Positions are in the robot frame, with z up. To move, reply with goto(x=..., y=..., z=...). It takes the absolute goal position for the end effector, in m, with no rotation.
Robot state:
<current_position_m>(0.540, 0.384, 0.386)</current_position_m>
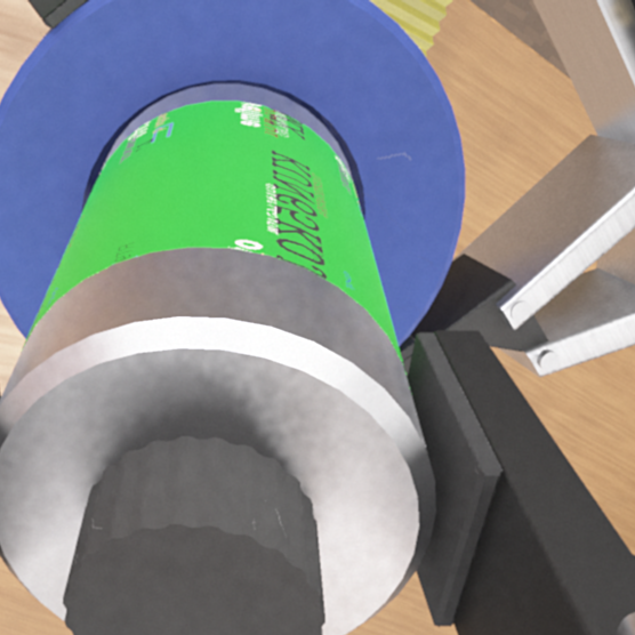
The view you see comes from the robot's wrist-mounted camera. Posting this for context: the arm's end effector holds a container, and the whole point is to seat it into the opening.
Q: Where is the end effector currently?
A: (0.540, 0.384, 0.386)
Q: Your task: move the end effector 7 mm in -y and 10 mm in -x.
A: goto(x=0.530, y=0.377, z=0.386)
